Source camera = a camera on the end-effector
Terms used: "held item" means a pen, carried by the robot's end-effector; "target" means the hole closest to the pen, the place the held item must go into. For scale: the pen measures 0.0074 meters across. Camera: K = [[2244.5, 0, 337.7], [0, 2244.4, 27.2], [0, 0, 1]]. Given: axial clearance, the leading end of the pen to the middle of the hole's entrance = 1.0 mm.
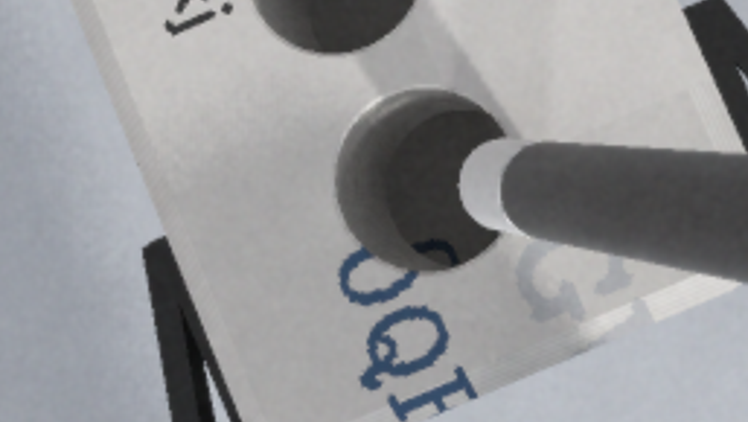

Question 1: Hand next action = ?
Tilt the pen's rear end 20.3° left and 3.5° toward the top of the picture, pivoting on its leading end. Move the pen 6 mm left. Then slide it straight in.

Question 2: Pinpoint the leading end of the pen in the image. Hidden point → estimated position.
x=500, y=184

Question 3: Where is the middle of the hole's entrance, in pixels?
x=425, y=179

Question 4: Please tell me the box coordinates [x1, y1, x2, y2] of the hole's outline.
[334, 88, 517, 272]

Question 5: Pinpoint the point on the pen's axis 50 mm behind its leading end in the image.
x=725, y=215

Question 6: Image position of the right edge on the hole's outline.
x=517, y=179

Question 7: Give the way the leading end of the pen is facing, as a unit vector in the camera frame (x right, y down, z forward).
[-0.19, 0.03, 0.98]

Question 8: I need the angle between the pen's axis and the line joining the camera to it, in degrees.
15.4°

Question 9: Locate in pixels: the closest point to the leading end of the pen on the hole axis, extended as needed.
x=423, y=179

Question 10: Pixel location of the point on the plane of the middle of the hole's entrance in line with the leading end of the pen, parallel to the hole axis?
x=501, y=184
